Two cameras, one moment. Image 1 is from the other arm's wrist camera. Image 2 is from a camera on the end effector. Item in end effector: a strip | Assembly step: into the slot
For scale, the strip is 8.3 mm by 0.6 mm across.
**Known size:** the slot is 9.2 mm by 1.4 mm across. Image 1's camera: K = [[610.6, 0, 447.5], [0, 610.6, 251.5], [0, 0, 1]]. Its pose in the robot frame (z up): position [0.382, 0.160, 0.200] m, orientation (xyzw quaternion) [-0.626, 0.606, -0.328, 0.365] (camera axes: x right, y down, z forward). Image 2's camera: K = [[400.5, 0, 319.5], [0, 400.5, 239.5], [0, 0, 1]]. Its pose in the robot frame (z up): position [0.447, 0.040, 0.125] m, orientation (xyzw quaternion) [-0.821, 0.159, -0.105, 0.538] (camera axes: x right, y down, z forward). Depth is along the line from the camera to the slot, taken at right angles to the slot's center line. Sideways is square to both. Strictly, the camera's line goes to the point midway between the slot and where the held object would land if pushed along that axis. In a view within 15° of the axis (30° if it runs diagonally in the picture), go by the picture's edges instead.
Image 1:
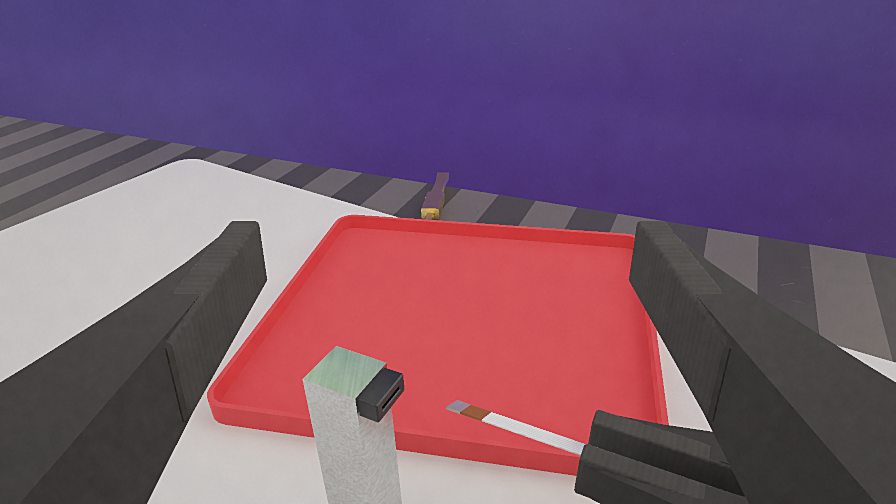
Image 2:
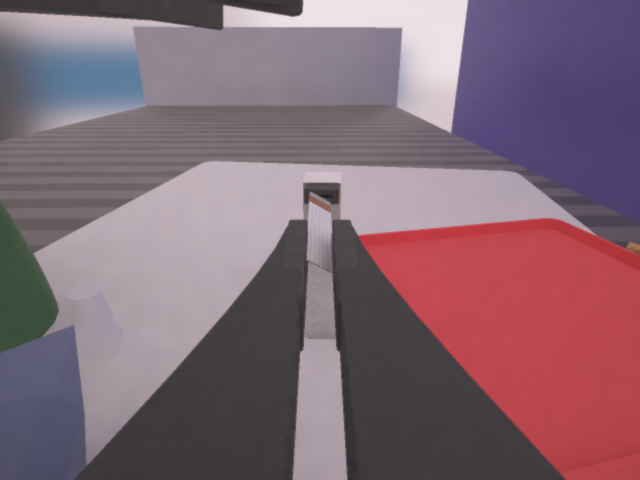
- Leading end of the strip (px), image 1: [451, 404]
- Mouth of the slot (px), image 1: [391, 397]
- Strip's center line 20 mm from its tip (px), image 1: [523, 429]
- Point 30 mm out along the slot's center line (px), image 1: [489, 433]
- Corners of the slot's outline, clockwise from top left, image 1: [399, 385], [400, 389], [383, 410], [382, 406]
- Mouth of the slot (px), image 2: [321, 196]
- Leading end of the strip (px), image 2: [320, 197]
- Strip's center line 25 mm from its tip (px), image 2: [320, 225]
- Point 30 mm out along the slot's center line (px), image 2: [318, 222]
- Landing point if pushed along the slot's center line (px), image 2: [321, 183]
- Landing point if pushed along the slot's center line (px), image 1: [390, 382]

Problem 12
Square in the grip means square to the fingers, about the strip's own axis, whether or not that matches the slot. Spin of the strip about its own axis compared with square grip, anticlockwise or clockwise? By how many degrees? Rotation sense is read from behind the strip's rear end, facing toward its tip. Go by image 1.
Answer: 30° clockwise

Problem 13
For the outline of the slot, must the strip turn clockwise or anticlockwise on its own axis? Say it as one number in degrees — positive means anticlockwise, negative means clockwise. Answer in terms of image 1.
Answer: 30

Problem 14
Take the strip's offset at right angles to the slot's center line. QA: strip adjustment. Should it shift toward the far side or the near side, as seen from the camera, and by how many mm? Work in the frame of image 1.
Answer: Far side, 4 mm

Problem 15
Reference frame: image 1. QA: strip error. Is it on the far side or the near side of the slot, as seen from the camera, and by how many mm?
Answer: Near side, 4 mm

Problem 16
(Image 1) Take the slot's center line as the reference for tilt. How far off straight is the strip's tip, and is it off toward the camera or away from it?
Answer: 3°, toward the camera

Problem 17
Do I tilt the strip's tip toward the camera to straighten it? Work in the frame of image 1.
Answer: No.
